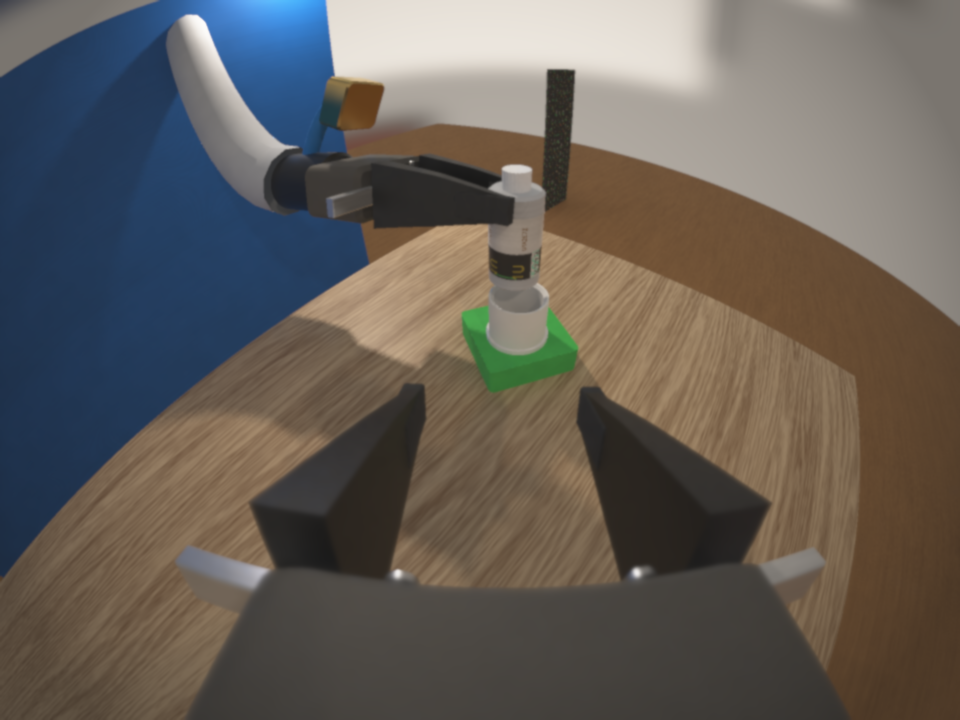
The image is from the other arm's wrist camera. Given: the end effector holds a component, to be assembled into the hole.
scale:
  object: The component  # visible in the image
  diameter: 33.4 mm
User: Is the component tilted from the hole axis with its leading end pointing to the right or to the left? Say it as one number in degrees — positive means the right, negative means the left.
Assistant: 0
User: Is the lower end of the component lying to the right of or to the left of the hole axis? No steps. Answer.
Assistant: Left
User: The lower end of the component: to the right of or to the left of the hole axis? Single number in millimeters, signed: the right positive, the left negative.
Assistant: -3.9
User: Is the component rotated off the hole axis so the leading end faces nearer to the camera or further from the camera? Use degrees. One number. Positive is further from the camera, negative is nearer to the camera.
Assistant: 0
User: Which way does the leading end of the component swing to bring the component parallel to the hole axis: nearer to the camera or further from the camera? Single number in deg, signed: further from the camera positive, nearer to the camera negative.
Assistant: 0
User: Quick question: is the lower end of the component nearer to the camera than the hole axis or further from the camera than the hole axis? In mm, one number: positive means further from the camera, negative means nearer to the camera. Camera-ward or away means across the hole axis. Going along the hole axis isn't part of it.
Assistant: +1.8
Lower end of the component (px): (513, 278)
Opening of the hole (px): (518, 295)
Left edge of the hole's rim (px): (493, 294)
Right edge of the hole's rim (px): (544, 296)
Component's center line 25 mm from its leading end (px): (515, 245)
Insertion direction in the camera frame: [0.02, 0.70, 0.72]
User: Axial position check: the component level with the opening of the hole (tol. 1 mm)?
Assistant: No
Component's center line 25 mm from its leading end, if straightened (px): (515, 245)
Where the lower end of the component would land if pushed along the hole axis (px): (513, 293)
